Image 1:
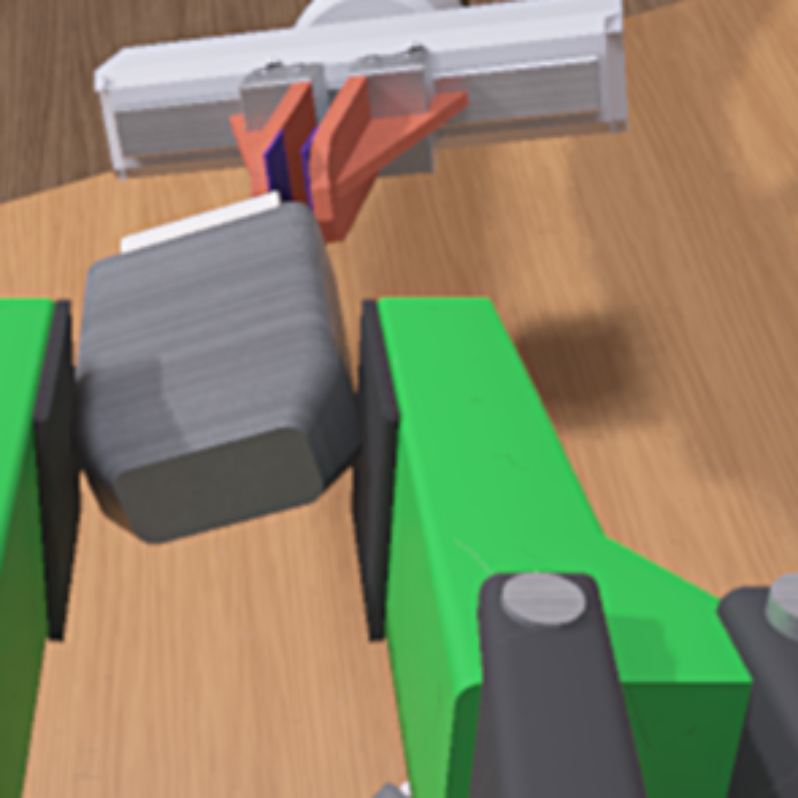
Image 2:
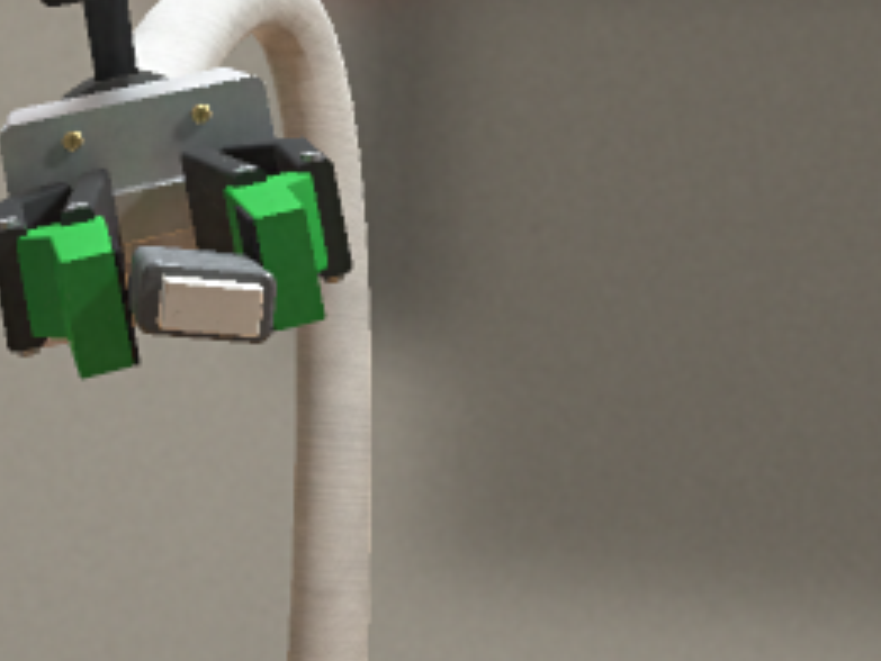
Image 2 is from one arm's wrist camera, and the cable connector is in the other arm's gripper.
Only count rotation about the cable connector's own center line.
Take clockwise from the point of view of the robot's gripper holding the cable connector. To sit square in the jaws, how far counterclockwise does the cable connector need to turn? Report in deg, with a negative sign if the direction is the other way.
-18
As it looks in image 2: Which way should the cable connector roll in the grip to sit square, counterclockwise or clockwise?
counterclockwise
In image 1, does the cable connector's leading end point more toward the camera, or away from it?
away
